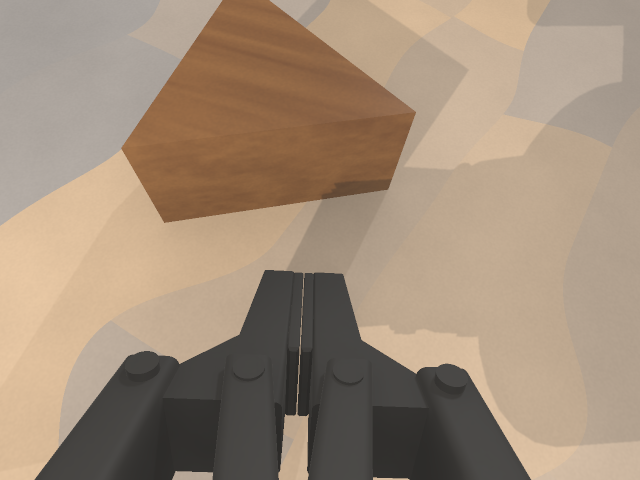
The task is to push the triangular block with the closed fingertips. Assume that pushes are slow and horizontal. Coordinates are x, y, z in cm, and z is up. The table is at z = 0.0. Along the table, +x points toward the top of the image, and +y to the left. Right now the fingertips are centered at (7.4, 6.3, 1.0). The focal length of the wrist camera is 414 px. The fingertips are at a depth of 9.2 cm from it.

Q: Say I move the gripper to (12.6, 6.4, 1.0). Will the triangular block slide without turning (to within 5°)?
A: No.

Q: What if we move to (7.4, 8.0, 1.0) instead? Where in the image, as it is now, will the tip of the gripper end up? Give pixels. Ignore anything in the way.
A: (225, 301)
